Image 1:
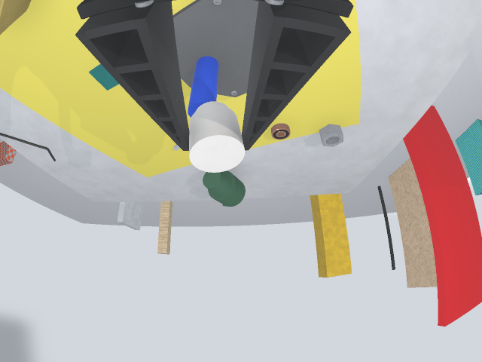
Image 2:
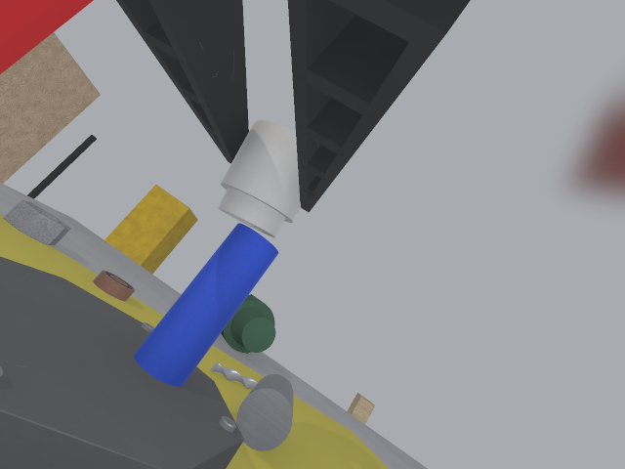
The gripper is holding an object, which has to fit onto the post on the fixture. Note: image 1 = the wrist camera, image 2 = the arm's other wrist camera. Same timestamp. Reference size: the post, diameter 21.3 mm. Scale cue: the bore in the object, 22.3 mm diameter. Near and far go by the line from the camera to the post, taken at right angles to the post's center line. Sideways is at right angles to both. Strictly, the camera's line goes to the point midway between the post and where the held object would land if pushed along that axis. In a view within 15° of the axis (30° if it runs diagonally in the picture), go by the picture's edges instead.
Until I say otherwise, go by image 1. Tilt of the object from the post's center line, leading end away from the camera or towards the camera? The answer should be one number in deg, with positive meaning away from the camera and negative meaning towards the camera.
11
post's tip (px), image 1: (201, 112)
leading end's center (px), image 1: (212, 116)
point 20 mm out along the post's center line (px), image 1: (199, 133)
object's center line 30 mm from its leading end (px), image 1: (216, 144)
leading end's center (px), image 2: (246, 223)
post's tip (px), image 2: (258, 238)
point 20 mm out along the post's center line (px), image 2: (285, 202)
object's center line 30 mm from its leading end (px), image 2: (278, 163)
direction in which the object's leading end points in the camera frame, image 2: [-0.45, 0.89, -0.11]
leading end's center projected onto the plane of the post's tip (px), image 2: (242, 228)
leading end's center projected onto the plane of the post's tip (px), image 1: (213, 113)
